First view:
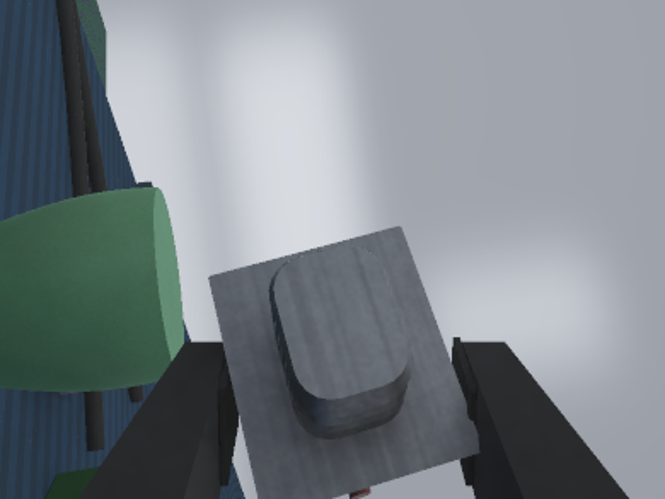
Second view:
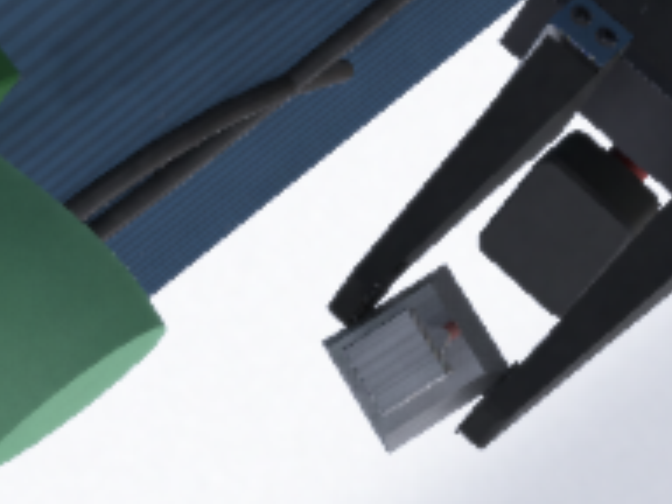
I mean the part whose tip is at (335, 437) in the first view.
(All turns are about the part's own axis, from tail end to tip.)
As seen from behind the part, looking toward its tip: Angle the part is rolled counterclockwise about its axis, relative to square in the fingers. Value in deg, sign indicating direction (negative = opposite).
16
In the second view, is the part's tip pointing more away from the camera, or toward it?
toward
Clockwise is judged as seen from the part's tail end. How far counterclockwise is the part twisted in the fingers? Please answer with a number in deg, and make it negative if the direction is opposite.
16
